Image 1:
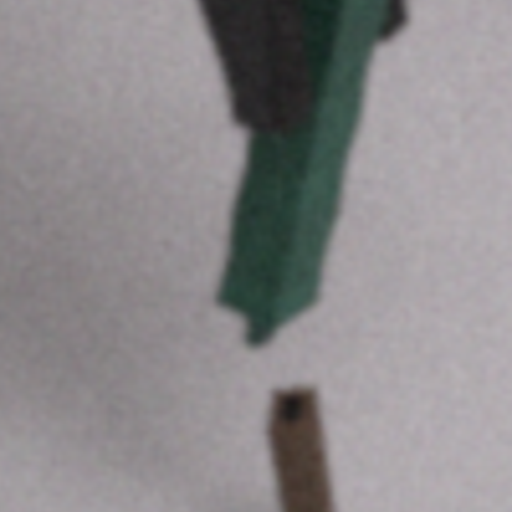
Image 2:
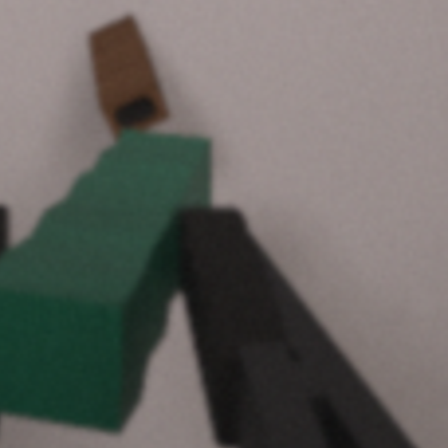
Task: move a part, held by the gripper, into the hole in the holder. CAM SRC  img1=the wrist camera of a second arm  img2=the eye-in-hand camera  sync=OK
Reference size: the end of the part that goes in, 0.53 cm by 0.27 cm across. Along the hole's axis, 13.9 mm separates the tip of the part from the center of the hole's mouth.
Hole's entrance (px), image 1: (291, 408)
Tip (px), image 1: (259, 339)
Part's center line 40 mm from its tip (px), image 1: (324, 33)
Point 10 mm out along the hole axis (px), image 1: (281, 349)
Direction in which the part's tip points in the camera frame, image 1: [-0.23, 0.79, 0.57]
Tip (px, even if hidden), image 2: (172, 161)
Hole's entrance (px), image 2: (135, 112)
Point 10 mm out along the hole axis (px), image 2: (142, 142)
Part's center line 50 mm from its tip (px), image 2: (84, 302)
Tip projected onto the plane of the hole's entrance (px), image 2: (158, 116)
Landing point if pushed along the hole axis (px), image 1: (274, 422)
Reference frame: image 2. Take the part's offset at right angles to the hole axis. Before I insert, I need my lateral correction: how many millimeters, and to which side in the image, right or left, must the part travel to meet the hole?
3 mm, left
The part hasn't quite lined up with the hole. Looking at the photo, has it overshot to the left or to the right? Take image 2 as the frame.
It has overshot to the right.
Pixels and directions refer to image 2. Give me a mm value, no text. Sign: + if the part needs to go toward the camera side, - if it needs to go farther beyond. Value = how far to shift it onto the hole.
2
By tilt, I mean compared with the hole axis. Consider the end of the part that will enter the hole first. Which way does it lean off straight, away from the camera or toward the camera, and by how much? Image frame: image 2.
Away from the camera, 15.8°
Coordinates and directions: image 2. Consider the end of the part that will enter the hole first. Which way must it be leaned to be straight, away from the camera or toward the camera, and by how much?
Toward the camera, 15.8°
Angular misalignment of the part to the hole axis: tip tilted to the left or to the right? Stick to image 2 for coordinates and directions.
Right
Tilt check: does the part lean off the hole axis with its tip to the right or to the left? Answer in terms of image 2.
Right
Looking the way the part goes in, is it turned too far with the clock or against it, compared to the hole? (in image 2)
With it
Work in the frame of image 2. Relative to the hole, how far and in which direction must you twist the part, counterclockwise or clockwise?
Twist it 25.6° counterclockwise.
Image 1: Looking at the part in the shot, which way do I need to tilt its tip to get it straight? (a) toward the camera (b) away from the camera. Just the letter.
b
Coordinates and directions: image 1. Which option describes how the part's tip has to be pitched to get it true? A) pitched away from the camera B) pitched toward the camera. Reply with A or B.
A
